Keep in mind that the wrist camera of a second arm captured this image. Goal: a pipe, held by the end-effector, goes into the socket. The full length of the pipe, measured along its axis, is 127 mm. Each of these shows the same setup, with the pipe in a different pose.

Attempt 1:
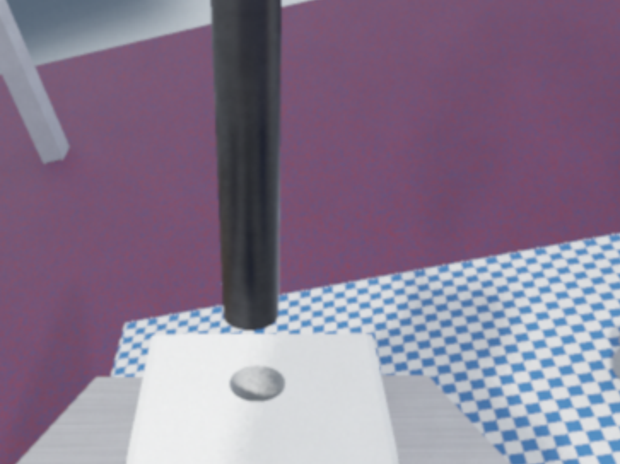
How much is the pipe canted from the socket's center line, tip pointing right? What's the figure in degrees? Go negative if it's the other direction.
0

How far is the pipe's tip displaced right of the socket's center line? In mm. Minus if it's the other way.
-0.7

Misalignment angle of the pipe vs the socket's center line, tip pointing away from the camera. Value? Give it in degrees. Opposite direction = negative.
0

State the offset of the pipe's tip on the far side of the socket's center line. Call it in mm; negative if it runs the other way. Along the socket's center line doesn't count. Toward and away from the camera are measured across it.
3.6

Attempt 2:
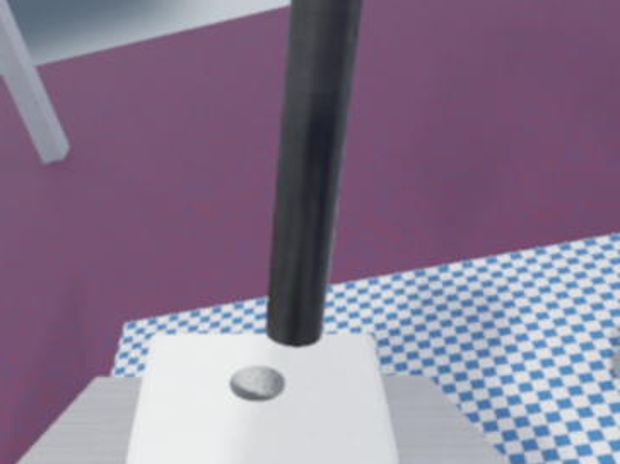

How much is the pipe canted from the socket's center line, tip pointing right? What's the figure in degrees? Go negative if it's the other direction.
-4

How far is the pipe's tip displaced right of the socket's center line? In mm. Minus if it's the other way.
4.1

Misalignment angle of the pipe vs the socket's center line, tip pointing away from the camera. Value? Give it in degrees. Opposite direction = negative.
-5

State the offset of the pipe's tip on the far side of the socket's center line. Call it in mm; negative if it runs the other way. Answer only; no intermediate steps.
0.1

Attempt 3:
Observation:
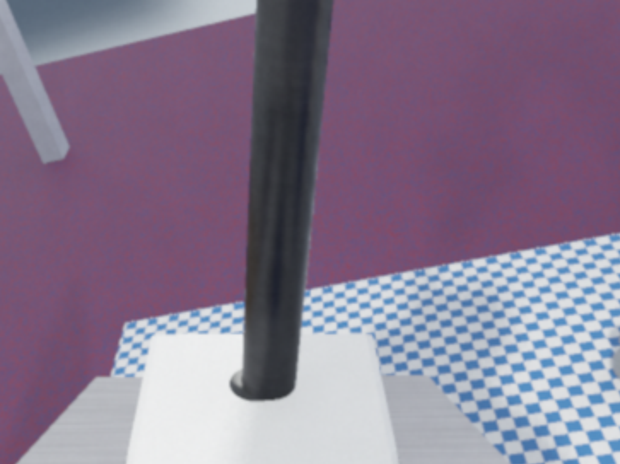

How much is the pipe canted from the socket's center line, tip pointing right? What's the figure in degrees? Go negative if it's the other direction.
-3

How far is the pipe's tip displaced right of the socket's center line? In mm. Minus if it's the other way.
1.4

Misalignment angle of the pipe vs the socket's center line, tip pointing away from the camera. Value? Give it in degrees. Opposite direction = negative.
2

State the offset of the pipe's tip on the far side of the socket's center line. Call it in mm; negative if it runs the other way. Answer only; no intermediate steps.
-0.1

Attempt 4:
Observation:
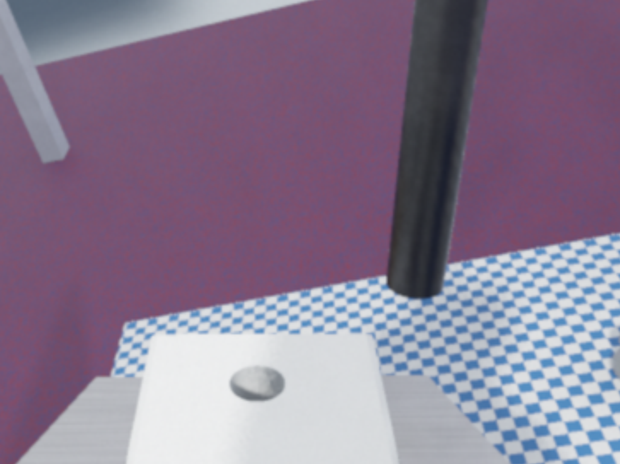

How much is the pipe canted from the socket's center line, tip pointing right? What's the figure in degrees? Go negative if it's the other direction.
0

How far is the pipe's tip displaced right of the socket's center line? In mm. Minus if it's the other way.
17.5

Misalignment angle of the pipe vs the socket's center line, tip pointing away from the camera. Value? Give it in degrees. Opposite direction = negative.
0

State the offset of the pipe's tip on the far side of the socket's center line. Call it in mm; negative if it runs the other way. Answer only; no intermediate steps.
5.7

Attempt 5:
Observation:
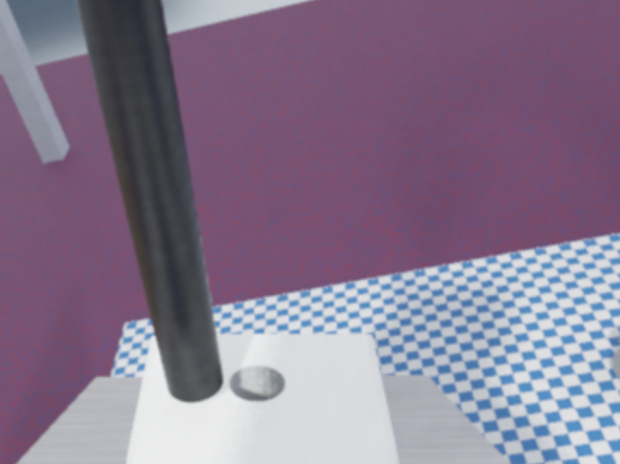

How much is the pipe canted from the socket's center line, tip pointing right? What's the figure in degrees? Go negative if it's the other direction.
5

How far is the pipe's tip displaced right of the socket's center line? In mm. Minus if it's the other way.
-7.1

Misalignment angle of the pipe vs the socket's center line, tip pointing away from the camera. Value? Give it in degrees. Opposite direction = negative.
6

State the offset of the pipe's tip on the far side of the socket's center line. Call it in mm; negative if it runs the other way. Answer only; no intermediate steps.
-2.5

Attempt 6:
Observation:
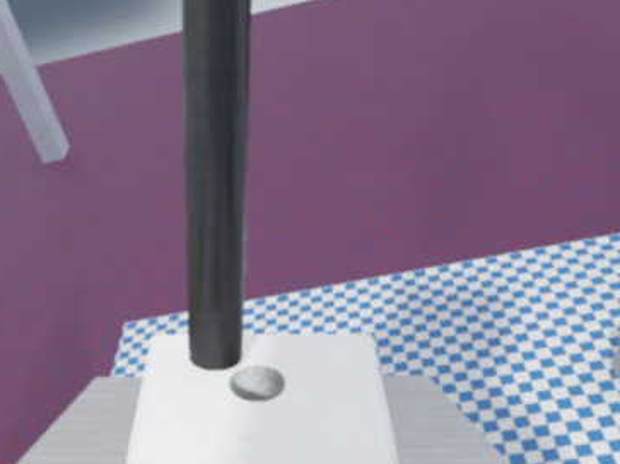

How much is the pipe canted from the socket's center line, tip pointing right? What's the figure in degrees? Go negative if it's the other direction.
-2

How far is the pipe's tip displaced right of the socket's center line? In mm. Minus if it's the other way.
-4.9

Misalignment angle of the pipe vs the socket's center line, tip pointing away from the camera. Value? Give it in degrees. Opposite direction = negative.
-3

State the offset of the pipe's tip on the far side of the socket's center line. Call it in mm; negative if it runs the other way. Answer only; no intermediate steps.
3.7

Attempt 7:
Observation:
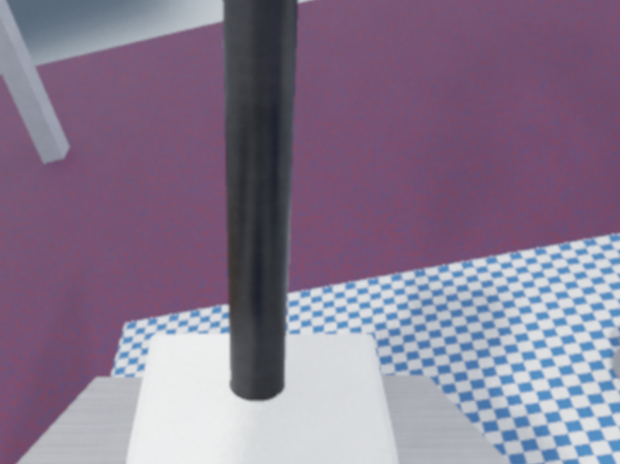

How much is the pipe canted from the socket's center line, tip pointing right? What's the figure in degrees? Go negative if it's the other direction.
-1

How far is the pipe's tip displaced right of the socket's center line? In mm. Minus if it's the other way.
0.0

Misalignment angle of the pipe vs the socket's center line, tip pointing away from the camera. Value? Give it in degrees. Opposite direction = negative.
1

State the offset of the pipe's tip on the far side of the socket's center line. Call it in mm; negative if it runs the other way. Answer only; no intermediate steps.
0.0

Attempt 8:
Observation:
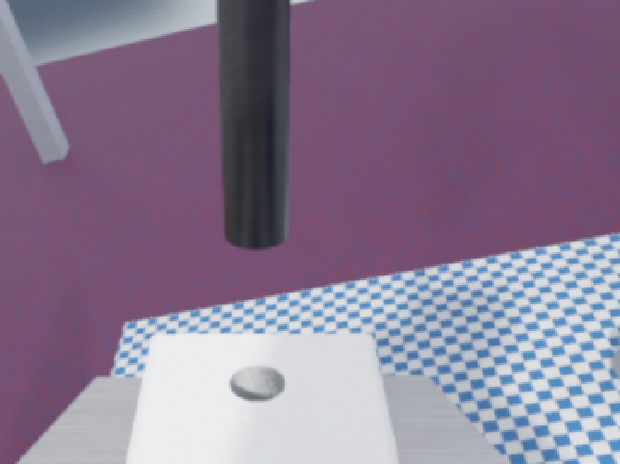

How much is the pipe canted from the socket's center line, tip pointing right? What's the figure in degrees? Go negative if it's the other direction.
0

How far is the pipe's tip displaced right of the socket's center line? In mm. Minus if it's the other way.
0.0

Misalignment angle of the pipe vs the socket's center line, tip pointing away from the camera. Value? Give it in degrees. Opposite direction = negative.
0

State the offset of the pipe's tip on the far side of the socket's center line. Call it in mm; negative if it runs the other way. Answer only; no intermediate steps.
0.0
